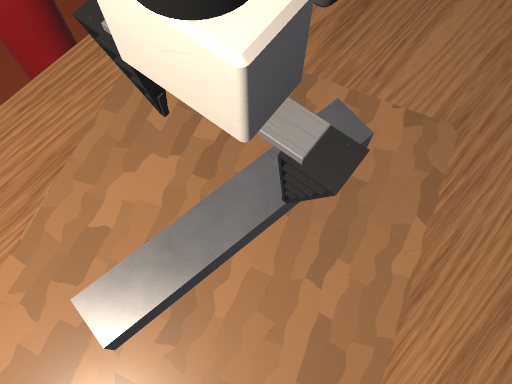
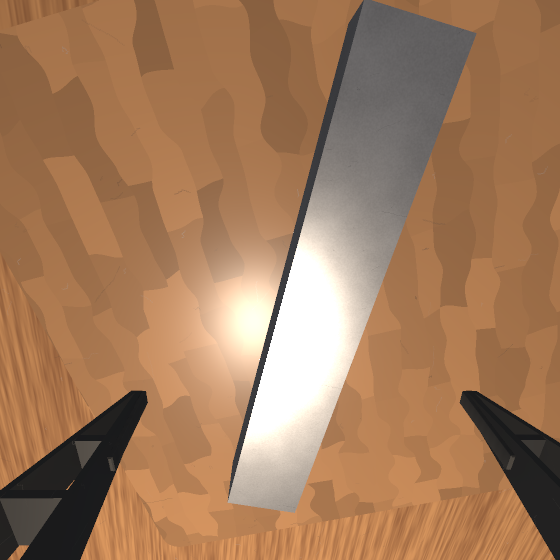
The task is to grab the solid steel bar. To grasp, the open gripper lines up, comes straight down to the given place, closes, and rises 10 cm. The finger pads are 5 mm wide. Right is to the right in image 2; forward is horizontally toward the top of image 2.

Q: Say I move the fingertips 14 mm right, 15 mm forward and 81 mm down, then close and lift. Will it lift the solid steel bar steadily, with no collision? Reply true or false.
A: false

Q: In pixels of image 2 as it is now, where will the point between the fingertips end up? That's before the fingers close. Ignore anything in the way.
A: (320, 262)
